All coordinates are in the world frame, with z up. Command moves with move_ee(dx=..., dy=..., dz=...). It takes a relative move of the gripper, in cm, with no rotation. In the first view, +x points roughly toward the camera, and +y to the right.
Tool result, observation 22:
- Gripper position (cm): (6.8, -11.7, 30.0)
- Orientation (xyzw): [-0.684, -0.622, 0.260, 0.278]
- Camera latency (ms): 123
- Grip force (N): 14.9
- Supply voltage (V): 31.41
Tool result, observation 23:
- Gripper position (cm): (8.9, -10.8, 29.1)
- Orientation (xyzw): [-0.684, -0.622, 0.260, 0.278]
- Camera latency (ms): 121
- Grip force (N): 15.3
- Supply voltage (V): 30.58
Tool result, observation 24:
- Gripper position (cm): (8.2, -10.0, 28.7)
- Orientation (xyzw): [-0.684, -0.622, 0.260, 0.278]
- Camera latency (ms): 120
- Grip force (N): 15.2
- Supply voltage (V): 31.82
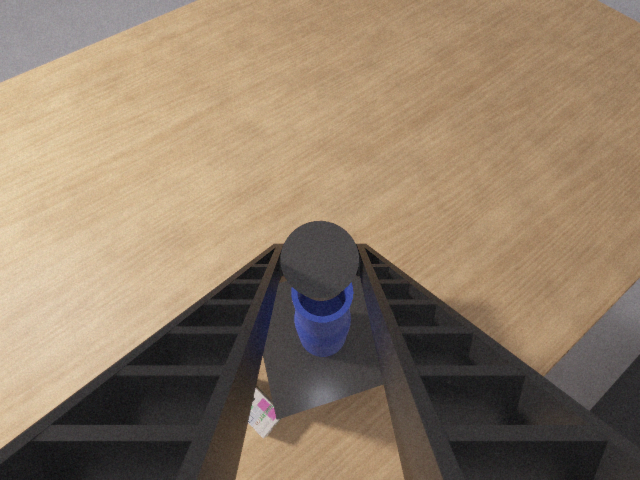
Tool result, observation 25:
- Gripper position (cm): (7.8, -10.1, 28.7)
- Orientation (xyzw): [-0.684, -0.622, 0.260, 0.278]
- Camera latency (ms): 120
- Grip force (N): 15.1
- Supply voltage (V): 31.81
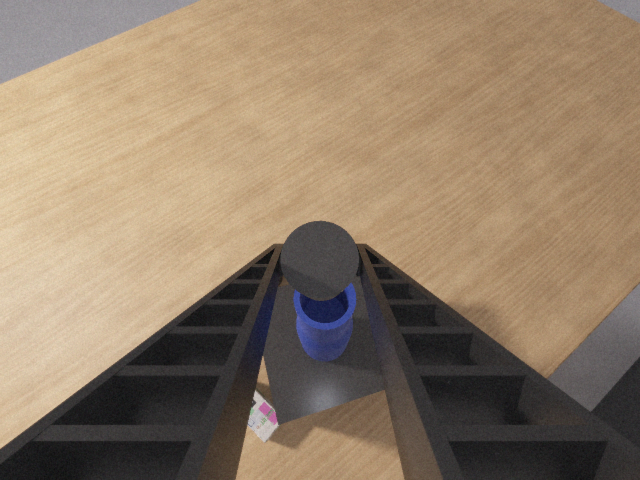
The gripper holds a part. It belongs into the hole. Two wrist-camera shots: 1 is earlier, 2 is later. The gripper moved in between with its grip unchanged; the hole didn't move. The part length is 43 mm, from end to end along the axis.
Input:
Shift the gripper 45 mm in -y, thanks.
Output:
move_ee(dx=0.0, dy=-4.5, dz=0.0)

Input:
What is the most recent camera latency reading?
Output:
120 ms
